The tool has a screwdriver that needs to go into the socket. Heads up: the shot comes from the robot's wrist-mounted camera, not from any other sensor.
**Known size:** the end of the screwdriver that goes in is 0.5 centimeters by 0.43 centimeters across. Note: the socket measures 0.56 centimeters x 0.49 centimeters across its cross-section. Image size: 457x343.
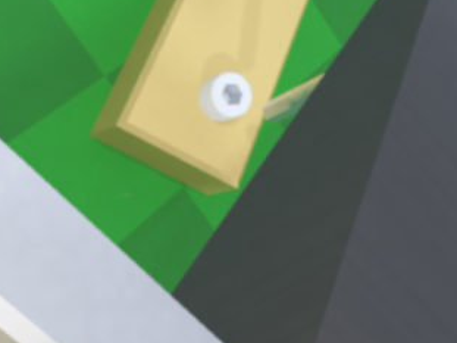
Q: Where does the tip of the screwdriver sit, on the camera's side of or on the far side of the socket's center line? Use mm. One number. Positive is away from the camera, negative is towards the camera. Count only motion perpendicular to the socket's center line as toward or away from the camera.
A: 3

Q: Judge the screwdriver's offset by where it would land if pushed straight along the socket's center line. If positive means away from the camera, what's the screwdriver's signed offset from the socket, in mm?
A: +3 mm

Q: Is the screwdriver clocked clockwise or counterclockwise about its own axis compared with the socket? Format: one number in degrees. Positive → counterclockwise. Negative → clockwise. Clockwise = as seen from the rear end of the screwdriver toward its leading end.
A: -17.0

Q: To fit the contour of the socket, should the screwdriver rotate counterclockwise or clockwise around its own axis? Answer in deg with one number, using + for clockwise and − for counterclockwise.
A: -17.0
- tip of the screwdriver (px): (270, 112)
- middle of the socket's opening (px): (232, 94)
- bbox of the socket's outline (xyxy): [222, 83, 243, 104]
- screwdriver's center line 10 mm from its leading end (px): (296, 100)
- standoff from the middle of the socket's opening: 7 mm
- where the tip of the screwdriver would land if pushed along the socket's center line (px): (253, 118)
